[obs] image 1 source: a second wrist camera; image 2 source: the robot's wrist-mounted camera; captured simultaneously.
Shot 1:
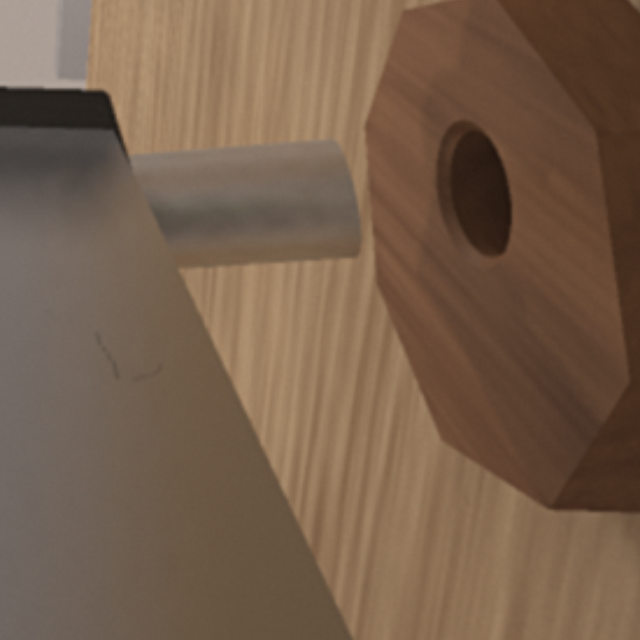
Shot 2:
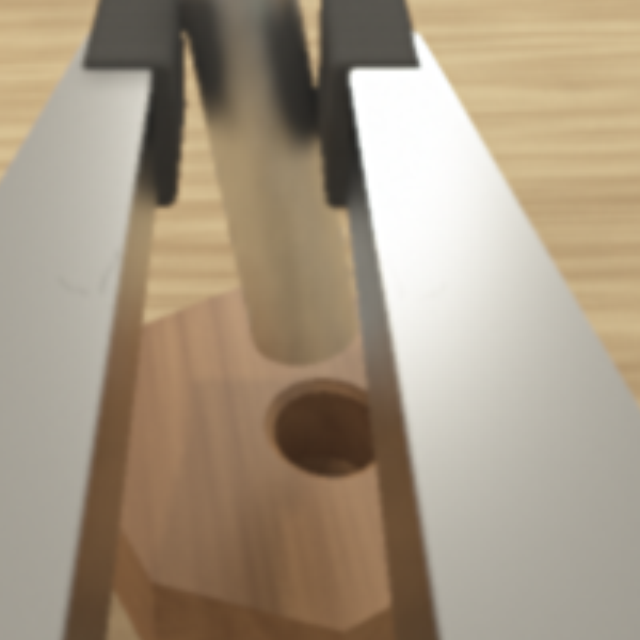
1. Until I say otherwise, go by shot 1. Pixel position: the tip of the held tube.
(343, 196)

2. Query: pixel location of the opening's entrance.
(471, 192)

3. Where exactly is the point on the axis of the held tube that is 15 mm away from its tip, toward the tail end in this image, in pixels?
(222, 205)

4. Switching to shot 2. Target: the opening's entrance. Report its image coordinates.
(328, 425)

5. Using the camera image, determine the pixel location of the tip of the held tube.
(304, 328)

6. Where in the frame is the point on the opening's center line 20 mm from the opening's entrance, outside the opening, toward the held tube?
(332, 310)

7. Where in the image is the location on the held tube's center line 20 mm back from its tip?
(279, 200)

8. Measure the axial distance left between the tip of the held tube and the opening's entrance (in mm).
14.2

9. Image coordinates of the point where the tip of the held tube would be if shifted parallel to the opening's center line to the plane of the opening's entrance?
(302, 408)

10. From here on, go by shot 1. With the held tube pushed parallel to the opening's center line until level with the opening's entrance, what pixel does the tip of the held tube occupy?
(454, 200)

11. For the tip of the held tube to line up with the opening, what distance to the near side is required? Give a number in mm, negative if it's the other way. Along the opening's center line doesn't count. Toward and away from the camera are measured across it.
4.3

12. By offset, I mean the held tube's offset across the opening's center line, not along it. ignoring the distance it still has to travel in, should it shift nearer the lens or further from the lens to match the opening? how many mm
nearer the lens, 4.3 mm

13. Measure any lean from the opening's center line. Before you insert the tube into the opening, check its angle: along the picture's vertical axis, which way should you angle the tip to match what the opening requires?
Down

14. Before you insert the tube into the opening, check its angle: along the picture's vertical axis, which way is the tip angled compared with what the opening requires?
Up

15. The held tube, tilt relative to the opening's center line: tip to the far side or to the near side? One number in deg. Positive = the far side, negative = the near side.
-9

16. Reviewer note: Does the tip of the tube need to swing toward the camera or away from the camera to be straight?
The tip needs to swing 9° away from the camera.
